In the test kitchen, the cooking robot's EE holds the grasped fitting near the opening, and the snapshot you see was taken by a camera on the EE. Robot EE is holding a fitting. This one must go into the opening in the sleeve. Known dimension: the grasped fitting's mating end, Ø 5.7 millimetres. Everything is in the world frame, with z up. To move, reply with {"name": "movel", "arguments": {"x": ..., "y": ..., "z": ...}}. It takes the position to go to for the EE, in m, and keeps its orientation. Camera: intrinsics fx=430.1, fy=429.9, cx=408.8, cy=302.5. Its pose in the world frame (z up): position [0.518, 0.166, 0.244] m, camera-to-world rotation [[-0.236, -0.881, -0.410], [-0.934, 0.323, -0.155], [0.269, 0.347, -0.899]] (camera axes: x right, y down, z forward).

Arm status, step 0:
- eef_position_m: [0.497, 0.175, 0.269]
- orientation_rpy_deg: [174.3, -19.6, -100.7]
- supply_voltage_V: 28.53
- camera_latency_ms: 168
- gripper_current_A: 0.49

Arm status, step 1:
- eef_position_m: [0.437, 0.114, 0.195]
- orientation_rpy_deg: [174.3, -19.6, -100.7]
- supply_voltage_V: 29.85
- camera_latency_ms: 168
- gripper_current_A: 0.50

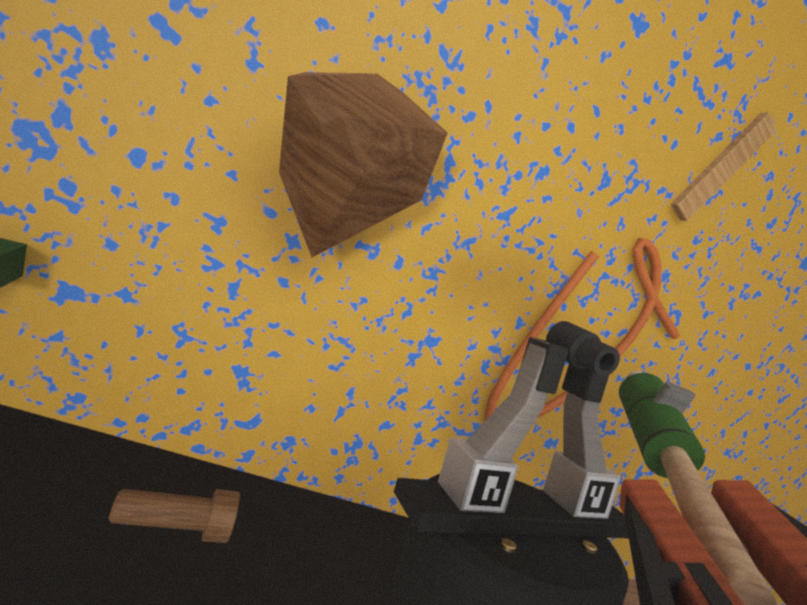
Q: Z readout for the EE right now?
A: 0.195
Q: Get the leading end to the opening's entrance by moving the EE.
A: {"name": "movel", "arguments": {"x": 0.439, "y": 0.117, "z": 0.186}}
